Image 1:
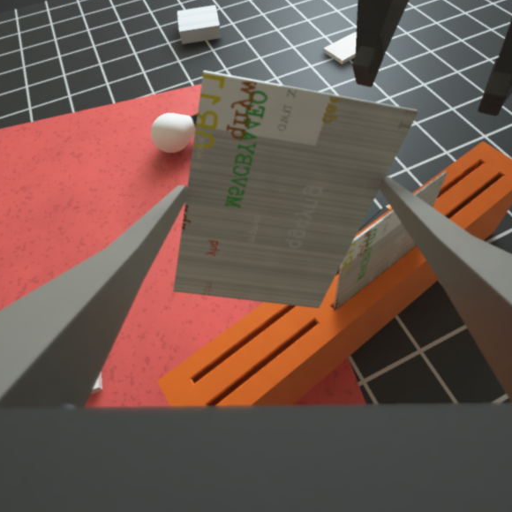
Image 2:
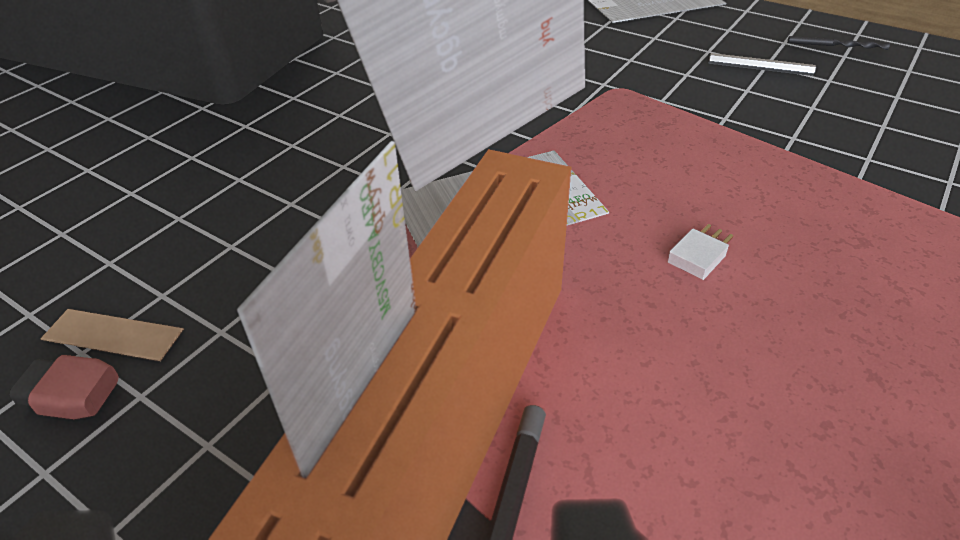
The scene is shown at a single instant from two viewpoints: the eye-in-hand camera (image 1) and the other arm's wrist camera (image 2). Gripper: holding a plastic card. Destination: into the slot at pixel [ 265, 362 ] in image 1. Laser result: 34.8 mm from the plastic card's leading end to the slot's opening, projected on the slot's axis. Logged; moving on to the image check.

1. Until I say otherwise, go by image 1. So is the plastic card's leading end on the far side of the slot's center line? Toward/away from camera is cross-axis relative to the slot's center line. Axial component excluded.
Yes
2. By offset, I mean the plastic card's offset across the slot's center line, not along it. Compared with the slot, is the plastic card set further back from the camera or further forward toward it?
Further back
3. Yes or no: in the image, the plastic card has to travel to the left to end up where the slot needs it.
No
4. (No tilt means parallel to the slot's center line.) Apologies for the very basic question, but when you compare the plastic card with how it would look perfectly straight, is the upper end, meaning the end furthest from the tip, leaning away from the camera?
Yes
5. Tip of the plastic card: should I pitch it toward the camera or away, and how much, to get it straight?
Away, 8°
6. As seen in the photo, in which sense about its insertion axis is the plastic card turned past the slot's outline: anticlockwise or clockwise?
clockwise
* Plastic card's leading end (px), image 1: [247, 299]
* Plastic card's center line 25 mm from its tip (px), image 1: [261, 254]
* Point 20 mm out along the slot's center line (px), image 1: [262, 345]
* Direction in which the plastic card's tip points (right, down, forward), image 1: [-0.20, 0.77, 0.61]
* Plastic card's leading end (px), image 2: [501, 137]
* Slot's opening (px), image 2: [469, 222]
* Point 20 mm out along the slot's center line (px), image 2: [466, 167]
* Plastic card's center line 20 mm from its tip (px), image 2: [491, 83]
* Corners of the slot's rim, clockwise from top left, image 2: [498, 172], [504, 174], [434, 280], [427, 279]
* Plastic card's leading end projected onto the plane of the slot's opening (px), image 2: [501, 238]
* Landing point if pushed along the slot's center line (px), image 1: [254, 333]
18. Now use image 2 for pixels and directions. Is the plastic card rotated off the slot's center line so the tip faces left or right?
Right
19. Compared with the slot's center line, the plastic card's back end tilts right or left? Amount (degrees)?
8° left
